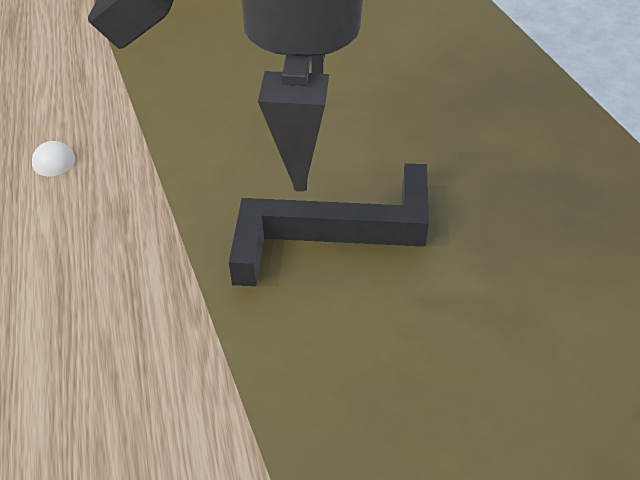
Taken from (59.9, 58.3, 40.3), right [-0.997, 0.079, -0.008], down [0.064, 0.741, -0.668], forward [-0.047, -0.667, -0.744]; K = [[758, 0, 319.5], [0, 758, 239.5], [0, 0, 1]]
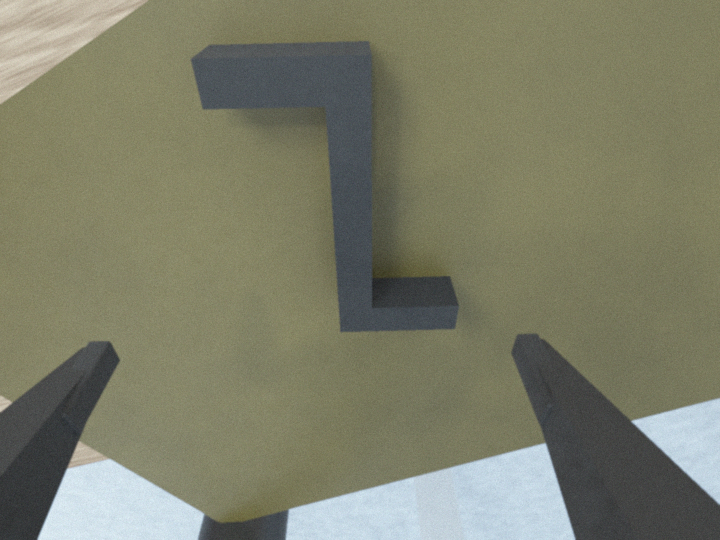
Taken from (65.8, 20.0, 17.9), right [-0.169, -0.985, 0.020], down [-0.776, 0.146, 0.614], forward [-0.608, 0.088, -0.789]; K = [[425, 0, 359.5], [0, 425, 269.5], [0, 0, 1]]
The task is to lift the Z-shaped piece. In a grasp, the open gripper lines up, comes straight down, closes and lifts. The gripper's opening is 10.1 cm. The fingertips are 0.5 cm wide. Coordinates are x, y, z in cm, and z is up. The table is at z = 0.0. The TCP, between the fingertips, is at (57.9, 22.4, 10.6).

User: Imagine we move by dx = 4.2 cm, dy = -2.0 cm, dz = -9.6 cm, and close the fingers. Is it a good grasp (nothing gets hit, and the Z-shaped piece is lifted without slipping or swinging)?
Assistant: No.

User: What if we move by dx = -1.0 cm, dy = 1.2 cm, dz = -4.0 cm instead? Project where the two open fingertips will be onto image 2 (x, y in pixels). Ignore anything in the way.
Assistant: (150, 285) and (442, 281)

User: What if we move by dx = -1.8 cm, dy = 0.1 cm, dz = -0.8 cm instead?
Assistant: (154, 369) and (497, 363)
